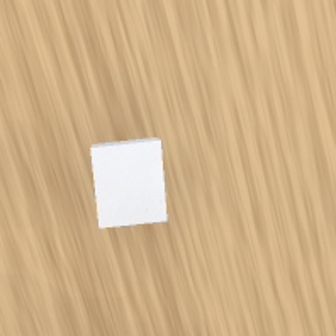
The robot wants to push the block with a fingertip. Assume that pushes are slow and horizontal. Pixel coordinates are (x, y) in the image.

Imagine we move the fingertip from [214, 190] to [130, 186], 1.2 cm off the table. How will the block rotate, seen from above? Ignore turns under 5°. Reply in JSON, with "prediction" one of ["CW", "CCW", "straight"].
{"prediction": "CW"}
